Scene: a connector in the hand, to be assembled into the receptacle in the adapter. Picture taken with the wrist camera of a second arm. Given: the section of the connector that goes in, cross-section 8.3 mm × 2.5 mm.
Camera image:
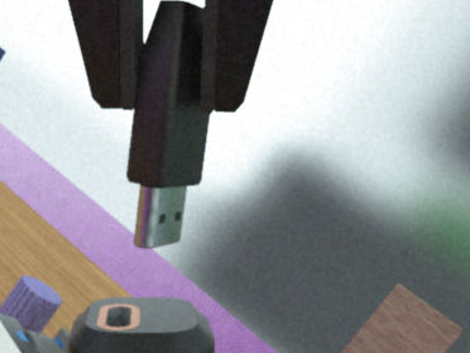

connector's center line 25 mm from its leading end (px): (185, 14)
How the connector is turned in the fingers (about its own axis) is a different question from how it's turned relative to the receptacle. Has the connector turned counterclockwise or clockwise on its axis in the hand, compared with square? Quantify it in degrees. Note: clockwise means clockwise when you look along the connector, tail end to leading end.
clockwise, 23°
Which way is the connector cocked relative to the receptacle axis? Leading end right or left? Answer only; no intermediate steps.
left
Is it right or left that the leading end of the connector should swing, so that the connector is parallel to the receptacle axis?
right
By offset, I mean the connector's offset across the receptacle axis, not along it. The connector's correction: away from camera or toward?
Away from the camera.
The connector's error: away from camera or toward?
Toward the camera.
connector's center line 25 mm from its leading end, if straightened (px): (158, 12)
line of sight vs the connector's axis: 79°
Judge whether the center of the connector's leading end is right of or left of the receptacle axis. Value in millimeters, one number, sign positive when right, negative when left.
4.5
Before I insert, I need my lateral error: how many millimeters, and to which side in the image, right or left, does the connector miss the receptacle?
4.5 mm, right
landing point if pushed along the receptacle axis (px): (156, 319)
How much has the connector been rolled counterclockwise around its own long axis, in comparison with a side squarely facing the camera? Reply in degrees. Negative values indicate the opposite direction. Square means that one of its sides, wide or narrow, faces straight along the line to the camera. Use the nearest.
-29
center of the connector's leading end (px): (157, 243)
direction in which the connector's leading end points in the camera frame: [-0.11, 0.96, 0.25]
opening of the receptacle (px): (118, 316)
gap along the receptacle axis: 9.2 mm
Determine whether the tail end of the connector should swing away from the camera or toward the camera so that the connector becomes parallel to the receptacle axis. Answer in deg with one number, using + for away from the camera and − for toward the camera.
1
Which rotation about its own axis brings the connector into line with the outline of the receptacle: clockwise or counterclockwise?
counterclockwise
